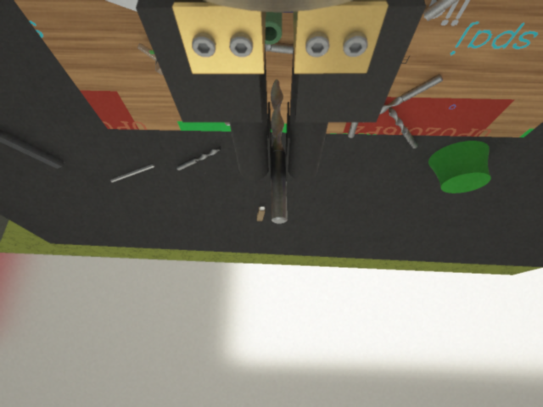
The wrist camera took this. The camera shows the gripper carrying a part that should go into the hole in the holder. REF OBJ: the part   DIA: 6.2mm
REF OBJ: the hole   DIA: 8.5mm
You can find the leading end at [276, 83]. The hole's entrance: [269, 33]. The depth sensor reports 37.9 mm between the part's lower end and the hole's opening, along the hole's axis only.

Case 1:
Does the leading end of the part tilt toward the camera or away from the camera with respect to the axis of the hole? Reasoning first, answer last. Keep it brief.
Leading end at [276, 83]
50 mm back along its center line: [278, 177]
If it were straight, that would be at [275, 175]
The difference has a component of 2.5 px away from the camera
At about 1.19 px/mm, that's 2.5 / 1.19 = 2.1 mm
Its back end leans asin(2.1 / 50) = 2° that way, so its leading end points toward the camera
=> toward
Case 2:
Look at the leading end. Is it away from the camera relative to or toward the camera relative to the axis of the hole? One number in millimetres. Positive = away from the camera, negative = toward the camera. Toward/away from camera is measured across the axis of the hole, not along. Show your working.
Leading end at [276, 83], hole at [269, 33]
Gap along the axis ≈ 37.9 mm
Pushed straight in, it lands at [277, 30]
Its miss has a component of 4.0 px toward the camera
Scale that way ≈ 1.72 px/mm
Offset = 4.0 / 1.72 = 2.3 mm
=> -2.3
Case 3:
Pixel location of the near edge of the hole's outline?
[269, 26]
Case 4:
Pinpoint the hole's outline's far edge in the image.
[269, 40]
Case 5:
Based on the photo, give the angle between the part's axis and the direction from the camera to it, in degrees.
47
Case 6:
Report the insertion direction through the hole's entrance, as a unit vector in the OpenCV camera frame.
[0.02, -0.91, 0.42]
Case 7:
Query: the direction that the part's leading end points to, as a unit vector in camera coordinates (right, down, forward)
[-0.01, -0.93, 0.38]
